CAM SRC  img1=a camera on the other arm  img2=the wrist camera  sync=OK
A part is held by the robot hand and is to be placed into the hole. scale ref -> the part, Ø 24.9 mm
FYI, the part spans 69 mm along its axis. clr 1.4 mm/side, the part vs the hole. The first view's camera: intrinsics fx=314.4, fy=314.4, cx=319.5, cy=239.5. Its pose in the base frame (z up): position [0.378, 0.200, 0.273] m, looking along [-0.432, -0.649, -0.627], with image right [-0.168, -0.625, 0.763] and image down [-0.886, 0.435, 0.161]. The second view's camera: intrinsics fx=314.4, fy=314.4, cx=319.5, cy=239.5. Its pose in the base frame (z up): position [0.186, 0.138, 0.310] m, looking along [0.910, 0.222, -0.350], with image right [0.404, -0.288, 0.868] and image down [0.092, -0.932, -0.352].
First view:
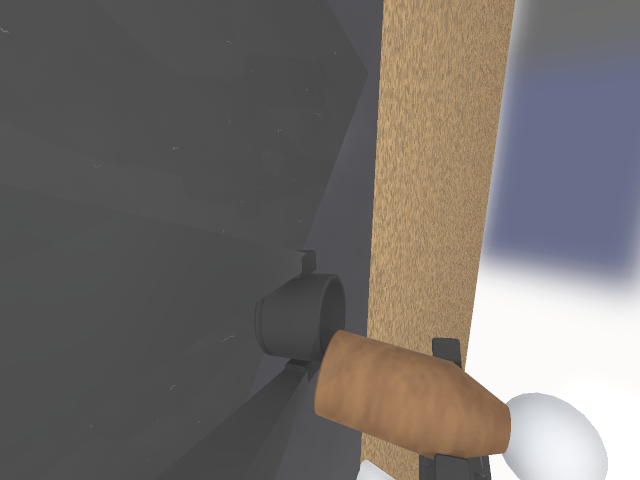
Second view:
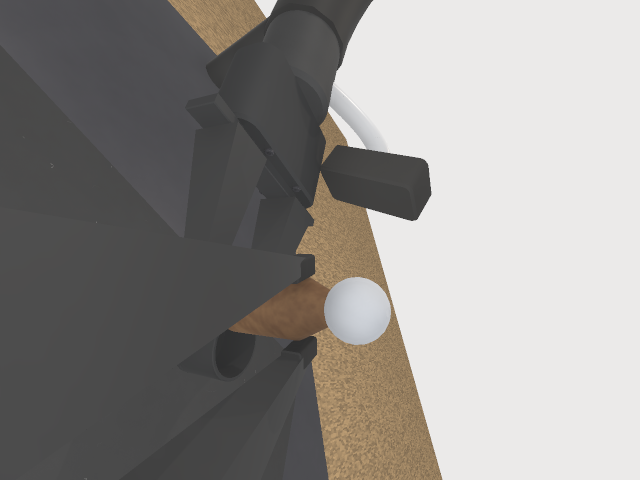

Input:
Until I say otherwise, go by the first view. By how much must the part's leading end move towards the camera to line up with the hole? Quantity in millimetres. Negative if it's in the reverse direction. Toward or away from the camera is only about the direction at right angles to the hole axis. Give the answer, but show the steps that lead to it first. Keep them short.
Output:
The first view: leading end at (328, 370), hole at (334, 317)
The second view: leading end at (240, 302), hole at (237, 344)
Let g be the gap along the axis, d the offset away from the first view's camera, and s the offset downward in the first view
s ≈ 16.5 mm
In the first view it looks -0.6 mm out along the axis: 0.95 g + 0.3 d - 0.02 s = -0.6
In the second view it looks -17.5 mm across the axis (down is positive): 0.87 d - 0.49 s = -17.5
Solving: g = 3.1 mm, d = -10.8 mm
Answer: -10.8

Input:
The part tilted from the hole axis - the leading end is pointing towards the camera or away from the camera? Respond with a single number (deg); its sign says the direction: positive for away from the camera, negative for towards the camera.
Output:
-6

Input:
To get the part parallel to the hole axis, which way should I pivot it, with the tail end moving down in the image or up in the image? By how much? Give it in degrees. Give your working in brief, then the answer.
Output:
Leading end at (328, 370)
50 mm back along its center line: (512, 431)
If it were straight, that would be at (518, 398)
The difference has a component of 36.8 px down in the image
At about 4.43 px/mm, that's 36.8 / 4.43 = 8.3 mm
Its tail end leans asin(8.3 / 50) = 10° that way, so its leading end points up in the image
Answer: up, 10°
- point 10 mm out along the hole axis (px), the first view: (361, 319)
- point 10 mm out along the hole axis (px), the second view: (255, 348)
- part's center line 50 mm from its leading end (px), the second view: (337, 308)
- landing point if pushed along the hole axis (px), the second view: (234, 302)
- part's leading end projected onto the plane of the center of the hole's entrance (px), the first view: (318, 368)
